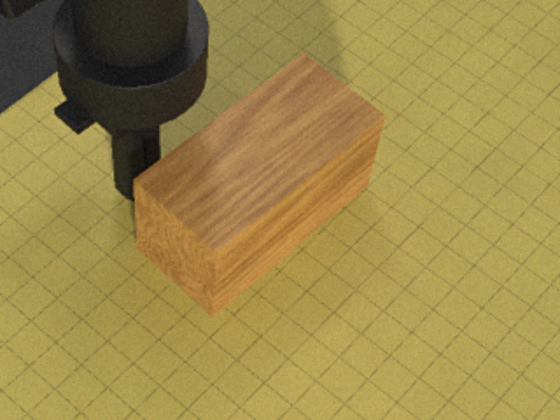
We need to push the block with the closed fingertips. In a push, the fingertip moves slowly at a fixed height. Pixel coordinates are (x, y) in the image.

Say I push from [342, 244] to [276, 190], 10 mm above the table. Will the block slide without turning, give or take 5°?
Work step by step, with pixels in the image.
In the image, it goes mostly left.
The center of mass is at [258, 183]. Projected to the push's height, it's at [255, 207].
The push's line passes above the center of mass.
Pushing left, above the center of mass, turns it counterclockwise.
Answer: No
